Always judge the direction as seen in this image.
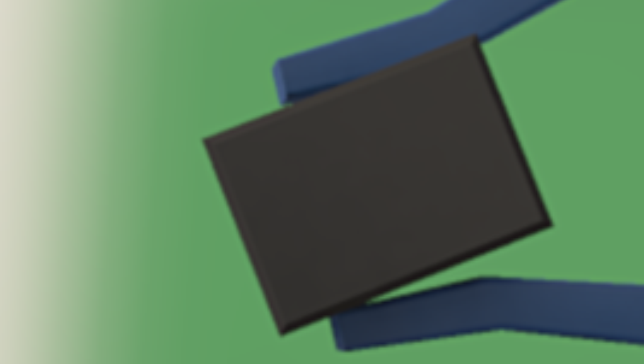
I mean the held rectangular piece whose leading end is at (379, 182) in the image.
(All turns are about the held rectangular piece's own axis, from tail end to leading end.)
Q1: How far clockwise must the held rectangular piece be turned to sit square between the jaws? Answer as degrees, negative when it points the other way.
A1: 9
